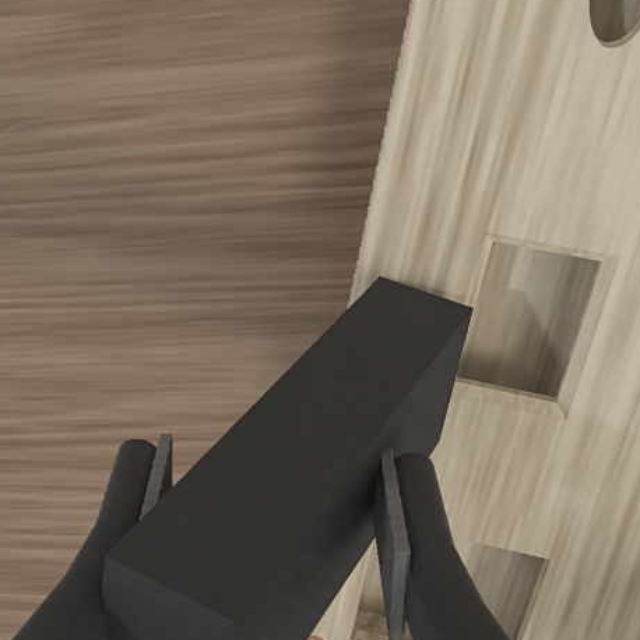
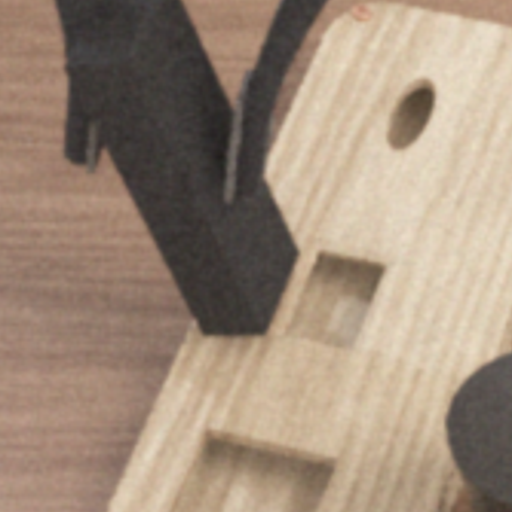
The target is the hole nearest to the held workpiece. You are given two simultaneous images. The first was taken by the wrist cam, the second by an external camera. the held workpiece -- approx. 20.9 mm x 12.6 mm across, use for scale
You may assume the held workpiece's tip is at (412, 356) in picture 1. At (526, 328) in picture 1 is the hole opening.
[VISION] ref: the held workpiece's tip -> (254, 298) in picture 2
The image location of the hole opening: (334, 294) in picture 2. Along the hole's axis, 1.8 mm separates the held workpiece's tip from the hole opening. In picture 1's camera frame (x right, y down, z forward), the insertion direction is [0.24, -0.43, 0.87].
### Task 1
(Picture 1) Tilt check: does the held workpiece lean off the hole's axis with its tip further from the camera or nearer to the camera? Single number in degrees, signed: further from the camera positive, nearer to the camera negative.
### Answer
4
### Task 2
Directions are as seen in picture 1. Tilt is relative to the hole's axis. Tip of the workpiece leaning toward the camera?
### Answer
No
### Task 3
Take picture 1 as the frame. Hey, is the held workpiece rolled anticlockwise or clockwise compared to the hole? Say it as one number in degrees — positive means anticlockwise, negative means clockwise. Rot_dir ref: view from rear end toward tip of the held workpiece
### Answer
0
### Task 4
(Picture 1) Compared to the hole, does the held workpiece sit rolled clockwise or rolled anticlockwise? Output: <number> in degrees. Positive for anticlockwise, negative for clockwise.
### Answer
0
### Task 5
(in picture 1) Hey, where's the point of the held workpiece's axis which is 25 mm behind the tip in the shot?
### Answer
(339, 447)
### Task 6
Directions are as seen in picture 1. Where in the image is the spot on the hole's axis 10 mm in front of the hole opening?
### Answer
(530, 368)
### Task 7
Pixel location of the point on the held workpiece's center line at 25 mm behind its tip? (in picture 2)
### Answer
(205, 200)
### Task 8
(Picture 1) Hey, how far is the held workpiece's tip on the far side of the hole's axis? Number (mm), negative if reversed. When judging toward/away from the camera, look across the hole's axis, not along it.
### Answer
3.2
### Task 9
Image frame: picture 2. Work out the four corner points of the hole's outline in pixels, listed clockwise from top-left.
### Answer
(318, 244), (387, 259), (352, 346), (281, 330)
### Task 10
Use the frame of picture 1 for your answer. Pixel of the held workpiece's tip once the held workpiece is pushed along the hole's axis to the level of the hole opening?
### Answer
(413, 349)
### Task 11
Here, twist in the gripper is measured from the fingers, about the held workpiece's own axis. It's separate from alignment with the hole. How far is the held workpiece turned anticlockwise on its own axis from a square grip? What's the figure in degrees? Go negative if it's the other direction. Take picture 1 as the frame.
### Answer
-7
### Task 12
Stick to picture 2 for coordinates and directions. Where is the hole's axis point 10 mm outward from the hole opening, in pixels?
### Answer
(333, 258)
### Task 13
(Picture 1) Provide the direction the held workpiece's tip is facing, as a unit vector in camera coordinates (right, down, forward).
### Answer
[0.52, -0.35, 0.78]
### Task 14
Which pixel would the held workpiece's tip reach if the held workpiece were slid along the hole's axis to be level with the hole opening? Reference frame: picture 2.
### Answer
(254, 304)
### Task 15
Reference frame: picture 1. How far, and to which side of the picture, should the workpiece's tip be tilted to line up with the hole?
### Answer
17° to the left
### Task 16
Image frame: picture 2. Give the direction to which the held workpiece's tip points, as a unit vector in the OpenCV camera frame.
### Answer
[0.29, 0.64, 0.71]
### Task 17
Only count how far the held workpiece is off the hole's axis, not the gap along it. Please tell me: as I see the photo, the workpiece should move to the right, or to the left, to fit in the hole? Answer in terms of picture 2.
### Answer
To the right
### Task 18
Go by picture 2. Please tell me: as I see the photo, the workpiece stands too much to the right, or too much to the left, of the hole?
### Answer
Too much to the left
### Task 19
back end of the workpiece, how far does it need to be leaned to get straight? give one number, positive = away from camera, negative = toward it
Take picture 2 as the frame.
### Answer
-7°
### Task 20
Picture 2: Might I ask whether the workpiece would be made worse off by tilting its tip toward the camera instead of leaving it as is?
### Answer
Yes
